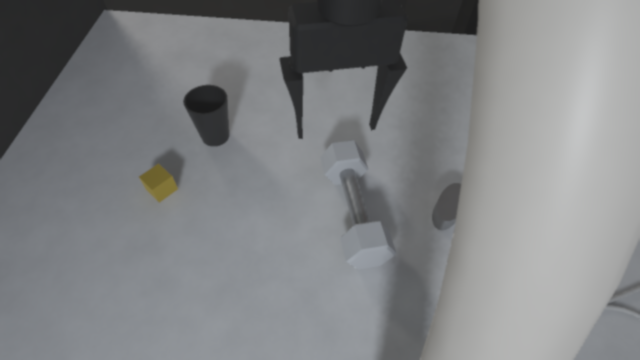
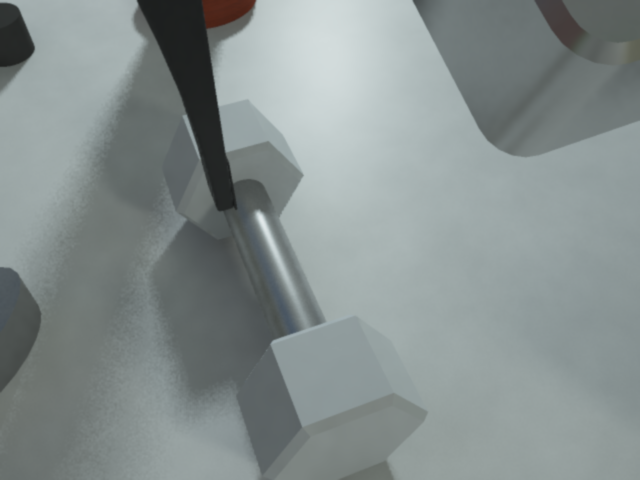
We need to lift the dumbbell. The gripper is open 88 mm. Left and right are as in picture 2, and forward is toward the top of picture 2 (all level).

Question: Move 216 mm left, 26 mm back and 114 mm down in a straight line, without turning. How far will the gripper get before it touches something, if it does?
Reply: About 225 mm
